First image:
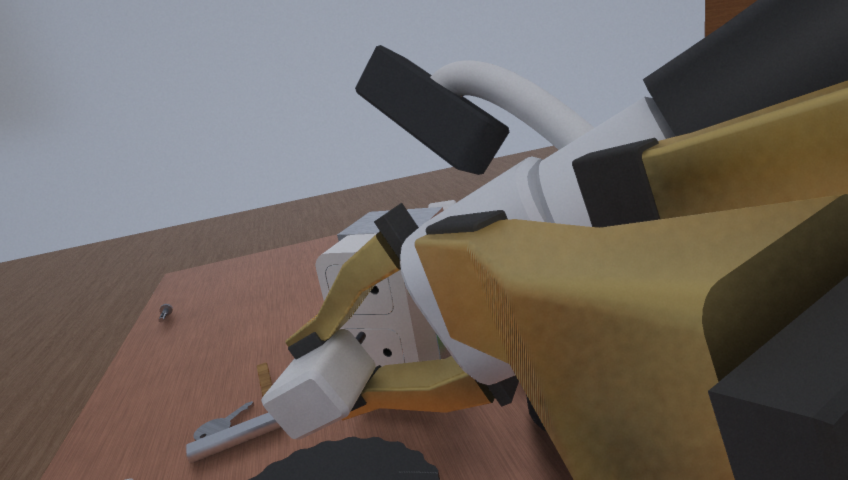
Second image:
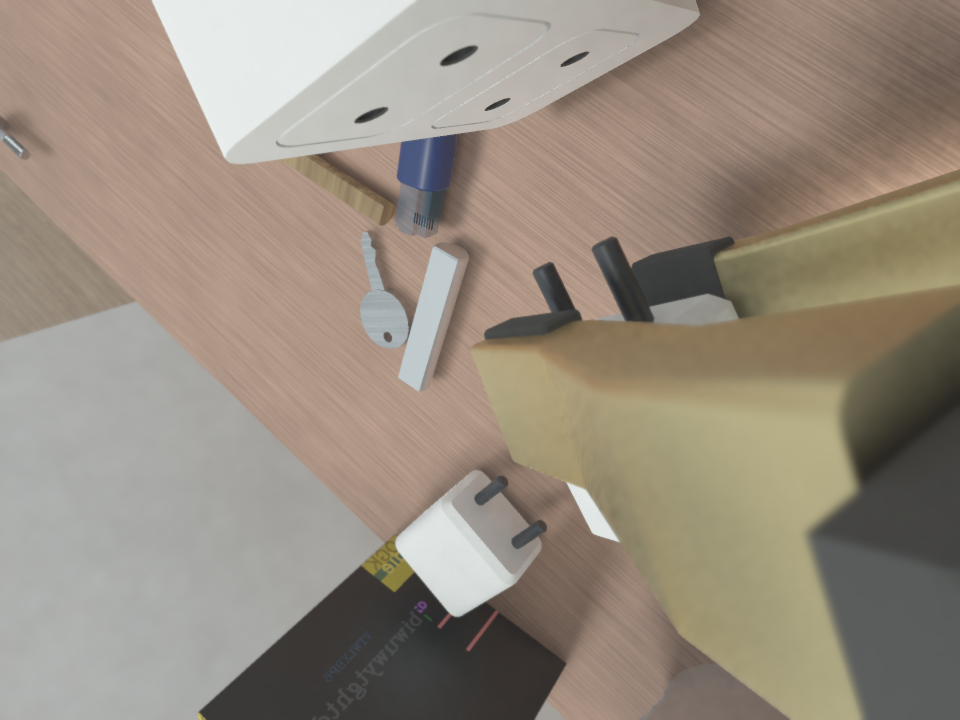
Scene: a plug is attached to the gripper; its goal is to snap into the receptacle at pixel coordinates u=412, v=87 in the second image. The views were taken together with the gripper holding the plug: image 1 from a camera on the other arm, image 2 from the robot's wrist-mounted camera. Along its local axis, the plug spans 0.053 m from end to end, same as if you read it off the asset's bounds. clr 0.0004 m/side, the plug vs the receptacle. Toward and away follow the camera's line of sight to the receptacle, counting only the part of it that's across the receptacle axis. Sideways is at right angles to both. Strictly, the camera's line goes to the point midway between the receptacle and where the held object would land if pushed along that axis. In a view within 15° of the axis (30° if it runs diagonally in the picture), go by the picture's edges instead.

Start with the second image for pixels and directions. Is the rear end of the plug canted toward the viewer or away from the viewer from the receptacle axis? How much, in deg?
0.5 deg toward
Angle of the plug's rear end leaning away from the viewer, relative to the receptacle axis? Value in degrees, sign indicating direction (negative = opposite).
-0.5
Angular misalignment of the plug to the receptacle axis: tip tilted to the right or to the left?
Left
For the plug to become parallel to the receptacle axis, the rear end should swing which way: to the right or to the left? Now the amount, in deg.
4.7 deg left
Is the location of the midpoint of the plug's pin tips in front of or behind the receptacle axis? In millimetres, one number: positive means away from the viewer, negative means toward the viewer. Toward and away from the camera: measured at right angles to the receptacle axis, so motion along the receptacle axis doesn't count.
8.8
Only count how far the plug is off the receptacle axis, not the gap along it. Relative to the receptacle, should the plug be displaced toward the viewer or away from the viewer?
Toward the viewer
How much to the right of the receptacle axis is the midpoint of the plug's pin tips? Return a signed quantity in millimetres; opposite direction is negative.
13.6
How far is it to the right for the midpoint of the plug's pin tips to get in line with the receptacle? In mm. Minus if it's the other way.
-13.6
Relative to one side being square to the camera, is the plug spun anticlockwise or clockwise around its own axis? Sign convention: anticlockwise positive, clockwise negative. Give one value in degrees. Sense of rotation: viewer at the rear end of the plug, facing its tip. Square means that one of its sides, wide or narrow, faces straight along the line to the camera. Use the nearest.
-35.2
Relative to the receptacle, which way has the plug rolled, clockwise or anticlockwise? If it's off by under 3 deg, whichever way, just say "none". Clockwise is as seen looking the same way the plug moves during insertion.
Anticlockwise
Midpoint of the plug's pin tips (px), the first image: (349, 342)
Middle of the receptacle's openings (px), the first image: (359, 289)
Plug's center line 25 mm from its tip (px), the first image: (329, 370)
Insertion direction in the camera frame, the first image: [0.31, -0.35, 0.88]
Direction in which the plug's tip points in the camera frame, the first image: [0.23, -0.38, 0.90]
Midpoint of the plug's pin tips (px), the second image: (569, 254)
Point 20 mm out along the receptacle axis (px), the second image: (463, 212)
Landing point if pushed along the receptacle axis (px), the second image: (497, 64)
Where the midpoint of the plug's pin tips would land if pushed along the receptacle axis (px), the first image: (375, 312)
